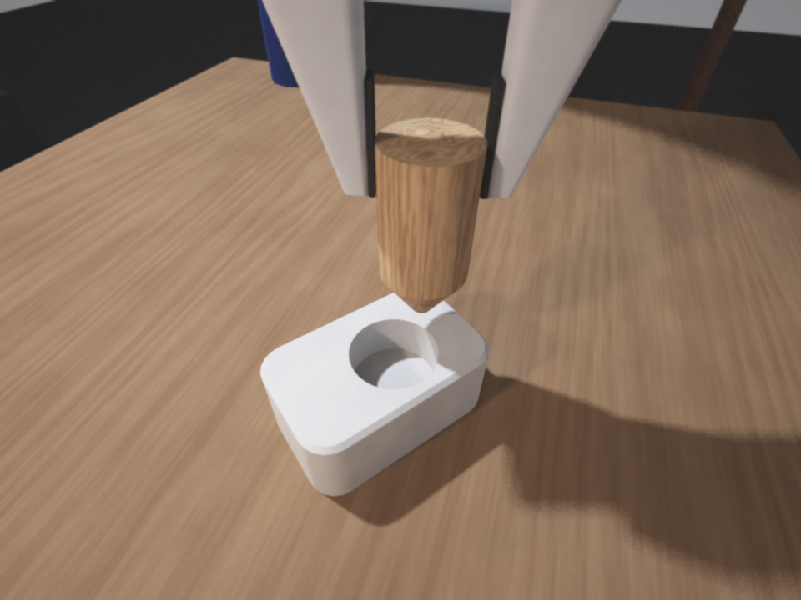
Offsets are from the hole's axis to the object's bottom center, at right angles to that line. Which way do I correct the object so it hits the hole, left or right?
left
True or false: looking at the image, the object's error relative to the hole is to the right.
True
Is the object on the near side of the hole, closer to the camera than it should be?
No
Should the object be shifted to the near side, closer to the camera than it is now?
Yes
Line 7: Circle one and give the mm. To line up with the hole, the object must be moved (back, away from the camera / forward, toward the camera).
Forward, toward the camera, 13 mm
